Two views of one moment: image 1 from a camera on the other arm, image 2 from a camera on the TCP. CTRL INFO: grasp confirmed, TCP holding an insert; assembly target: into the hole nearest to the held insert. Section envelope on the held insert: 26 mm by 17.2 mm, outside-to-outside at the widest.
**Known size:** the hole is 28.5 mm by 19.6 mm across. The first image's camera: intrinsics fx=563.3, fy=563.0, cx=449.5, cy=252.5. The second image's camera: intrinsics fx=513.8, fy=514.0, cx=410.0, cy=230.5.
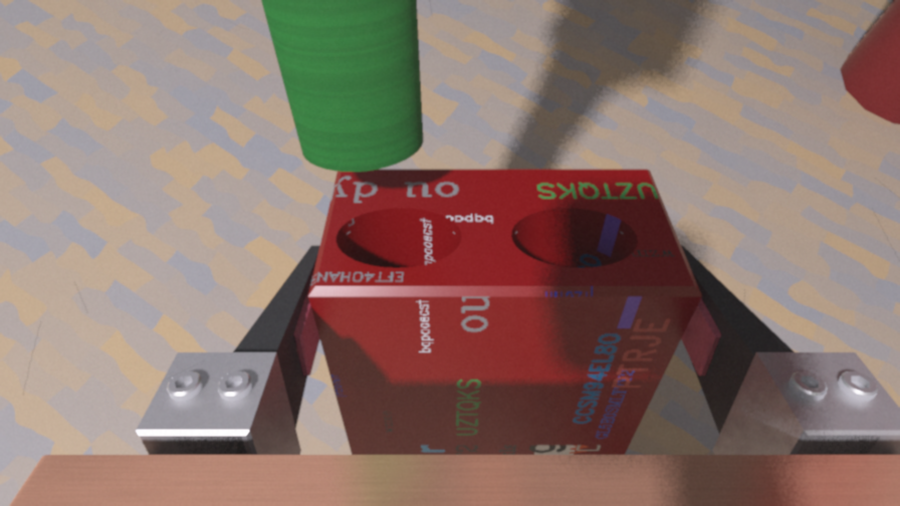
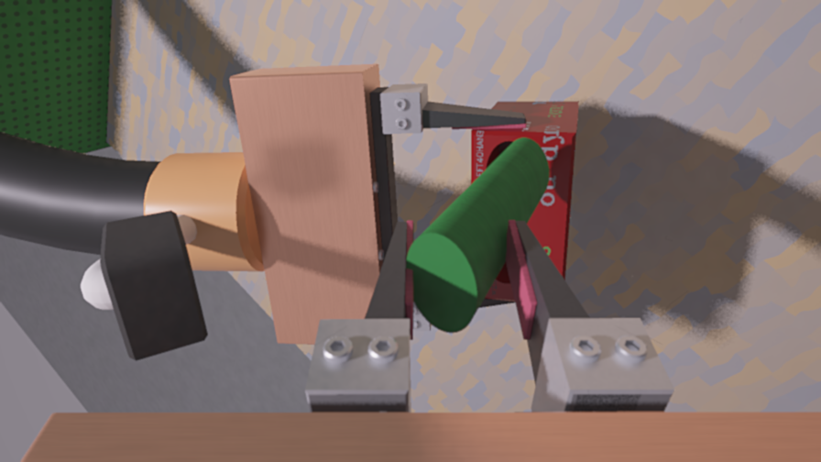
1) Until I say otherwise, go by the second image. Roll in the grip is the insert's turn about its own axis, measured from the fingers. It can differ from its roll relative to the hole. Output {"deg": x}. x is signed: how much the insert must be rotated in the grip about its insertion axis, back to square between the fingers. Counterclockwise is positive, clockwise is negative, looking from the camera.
{"deg": -11.9}
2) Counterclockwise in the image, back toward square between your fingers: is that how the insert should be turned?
No
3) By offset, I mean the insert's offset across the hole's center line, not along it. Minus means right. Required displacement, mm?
6.4 mm
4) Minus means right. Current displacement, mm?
-6.4 mm
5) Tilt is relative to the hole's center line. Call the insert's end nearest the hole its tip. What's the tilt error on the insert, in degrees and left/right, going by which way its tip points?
5.7° right
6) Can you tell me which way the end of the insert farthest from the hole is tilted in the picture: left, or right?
Left
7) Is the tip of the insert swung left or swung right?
It's swung right.
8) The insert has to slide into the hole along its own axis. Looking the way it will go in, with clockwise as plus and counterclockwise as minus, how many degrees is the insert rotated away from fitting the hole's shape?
-9.4°
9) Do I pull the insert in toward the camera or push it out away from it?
Push it out away from the camera, 9.8 mm.
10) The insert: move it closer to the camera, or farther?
Farther
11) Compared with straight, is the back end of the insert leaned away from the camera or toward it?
Away from the camera
